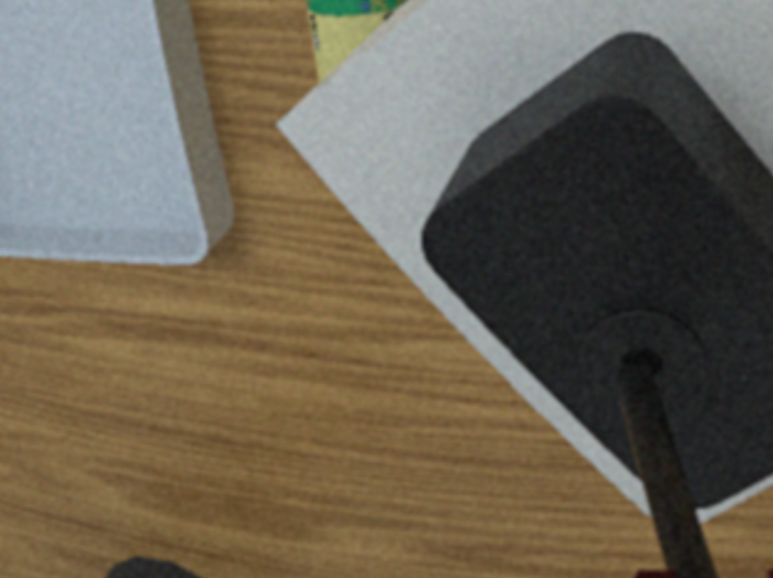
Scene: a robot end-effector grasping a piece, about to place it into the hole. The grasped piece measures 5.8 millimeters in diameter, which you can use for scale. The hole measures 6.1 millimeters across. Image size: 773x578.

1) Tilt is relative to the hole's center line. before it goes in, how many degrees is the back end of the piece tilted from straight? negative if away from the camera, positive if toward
-5°
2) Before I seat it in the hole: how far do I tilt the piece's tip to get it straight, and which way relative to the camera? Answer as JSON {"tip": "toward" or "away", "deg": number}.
{"tip": "away", "deg": 5}
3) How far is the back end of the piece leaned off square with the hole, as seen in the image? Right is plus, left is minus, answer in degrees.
16°
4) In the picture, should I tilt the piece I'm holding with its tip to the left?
No
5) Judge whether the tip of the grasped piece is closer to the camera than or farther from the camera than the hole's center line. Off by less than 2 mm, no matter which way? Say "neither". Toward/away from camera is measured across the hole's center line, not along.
closer
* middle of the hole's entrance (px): x=642, y=365
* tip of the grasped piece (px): x=634, y=378
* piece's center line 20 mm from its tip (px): x=662, y=474
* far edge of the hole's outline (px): x=639, y=381
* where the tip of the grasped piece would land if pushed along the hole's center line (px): x=639, y=347
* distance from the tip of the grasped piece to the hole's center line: 3.5 mm
